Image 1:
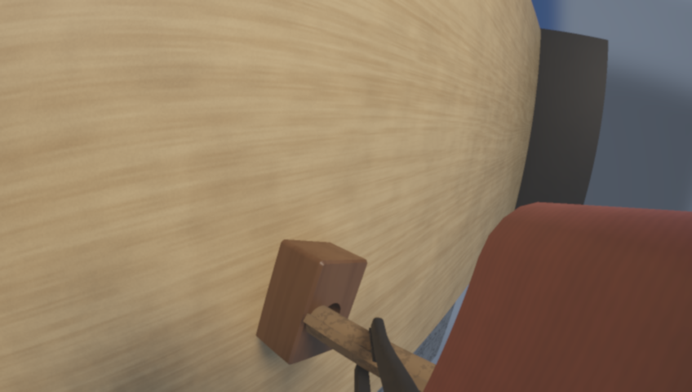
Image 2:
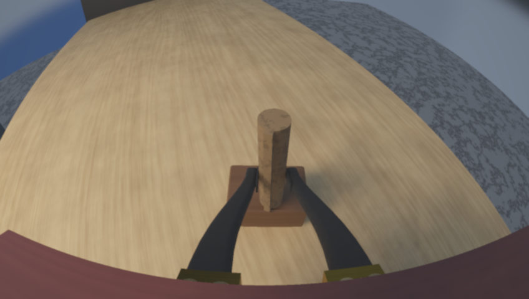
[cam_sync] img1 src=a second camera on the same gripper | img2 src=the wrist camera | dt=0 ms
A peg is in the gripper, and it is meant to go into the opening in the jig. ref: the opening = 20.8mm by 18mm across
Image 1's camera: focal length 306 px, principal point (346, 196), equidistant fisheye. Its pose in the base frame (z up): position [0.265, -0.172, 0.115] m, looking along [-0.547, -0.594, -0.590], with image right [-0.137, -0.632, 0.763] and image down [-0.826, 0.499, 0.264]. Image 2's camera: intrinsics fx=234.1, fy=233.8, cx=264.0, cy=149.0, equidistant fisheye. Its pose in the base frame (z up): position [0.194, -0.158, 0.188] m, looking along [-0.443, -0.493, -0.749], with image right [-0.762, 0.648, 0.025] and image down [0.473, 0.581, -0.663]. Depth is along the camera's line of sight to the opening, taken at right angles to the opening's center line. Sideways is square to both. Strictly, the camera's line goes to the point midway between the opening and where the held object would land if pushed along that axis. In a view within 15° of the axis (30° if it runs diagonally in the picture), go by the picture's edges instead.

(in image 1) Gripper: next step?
Twist the peg 17° counterclockwise, as seen from its tail end. Move the peg 5 mm up in the image and 10 mm farther from the camera. Then guide it straight in.
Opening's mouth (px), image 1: (329, 316)
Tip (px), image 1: (317, 319)
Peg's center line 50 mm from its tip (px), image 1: (398, 366)
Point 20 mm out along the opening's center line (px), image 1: (358, 334)
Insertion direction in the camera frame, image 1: [-0.76, -0.26, 0.59]
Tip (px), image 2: (270, 198)
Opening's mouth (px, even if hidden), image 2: (271, 186)
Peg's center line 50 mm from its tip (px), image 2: (272, 157)
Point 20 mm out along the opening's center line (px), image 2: (272, 171)
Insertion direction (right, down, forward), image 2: [-0.02, 0.66, 0.75]
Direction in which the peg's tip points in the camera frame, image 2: [0.00, 0.66, 0.75]
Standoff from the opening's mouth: 0 mm
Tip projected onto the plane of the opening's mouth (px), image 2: (270, 198)
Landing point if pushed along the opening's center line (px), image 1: (317, 319)

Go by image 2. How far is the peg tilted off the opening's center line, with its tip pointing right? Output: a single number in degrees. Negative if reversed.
1

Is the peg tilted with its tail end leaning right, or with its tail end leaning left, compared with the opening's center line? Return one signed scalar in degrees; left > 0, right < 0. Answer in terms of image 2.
1
